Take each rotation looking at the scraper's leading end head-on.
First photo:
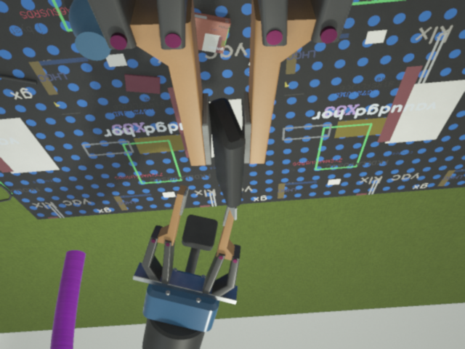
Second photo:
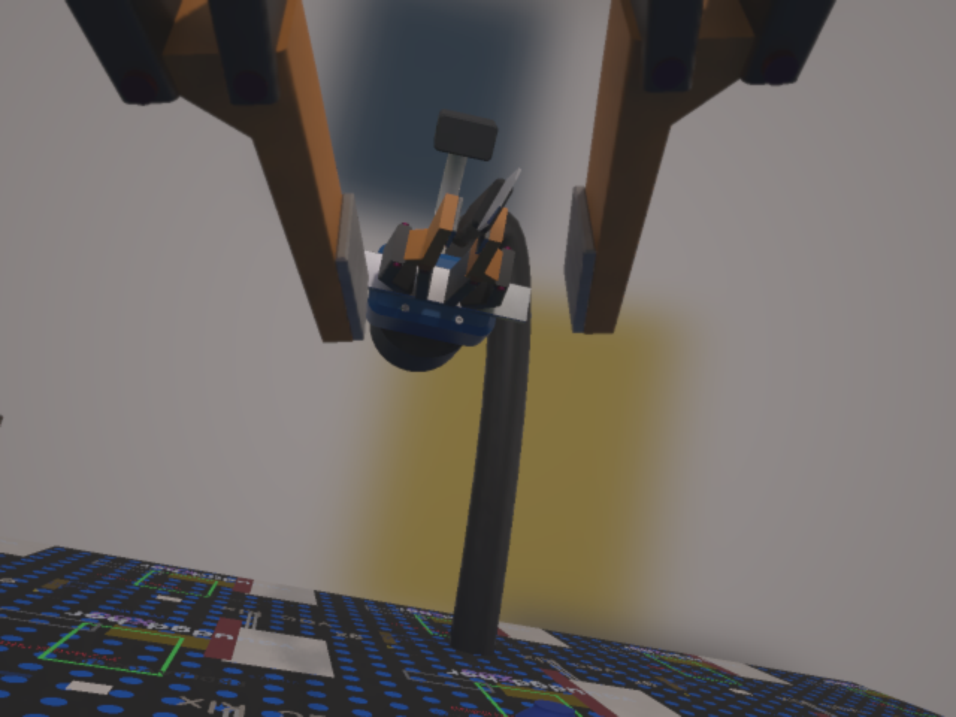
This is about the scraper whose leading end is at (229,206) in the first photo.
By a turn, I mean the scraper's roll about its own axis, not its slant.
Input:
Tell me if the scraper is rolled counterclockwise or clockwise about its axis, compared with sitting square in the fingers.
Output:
clockwise

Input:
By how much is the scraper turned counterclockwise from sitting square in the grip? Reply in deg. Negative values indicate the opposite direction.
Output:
-18
